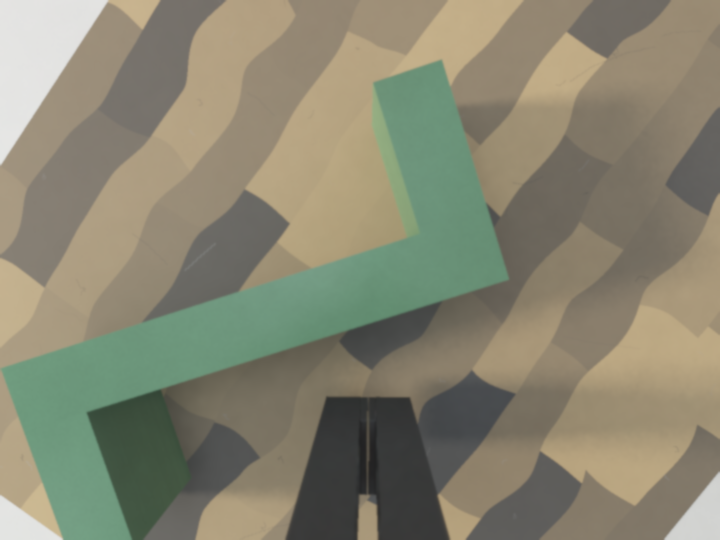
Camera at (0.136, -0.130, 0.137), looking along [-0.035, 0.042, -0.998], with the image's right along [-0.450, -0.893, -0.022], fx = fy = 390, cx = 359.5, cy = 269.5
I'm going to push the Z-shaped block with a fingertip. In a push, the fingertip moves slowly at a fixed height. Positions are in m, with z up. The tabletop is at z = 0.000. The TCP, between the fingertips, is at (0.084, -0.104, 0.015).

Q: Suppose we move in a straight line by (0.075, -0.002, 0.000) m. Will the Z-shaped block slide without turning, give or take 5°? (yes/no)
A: no

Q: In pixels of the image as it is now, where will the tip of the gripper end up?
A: (265, 218)
